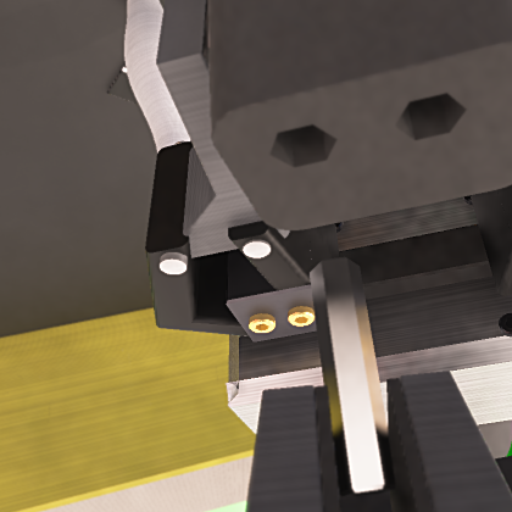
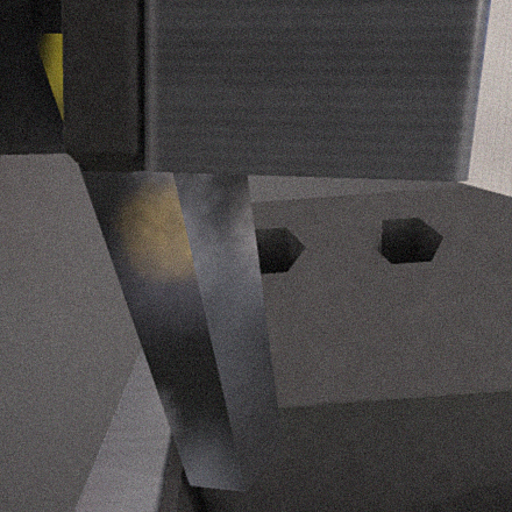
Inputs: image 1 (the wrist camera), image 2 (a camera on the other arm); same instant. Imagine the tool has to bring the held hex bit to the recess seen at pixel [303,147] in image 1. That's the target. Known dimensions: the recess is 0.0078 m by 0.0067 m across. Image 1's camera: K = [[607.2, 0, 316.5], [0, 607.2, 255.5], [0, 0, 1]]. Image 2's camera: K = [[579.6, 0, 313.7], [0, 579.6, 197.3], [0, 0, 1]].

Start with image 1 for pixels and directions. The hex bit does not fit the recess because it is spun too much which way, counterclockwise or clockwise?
clockwise
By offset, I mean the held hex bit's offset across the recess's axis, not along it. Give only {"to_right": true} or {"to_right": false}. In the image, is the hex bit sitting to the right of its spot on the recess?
{"to_right": true}
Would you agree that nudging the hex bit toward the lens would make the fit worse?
No
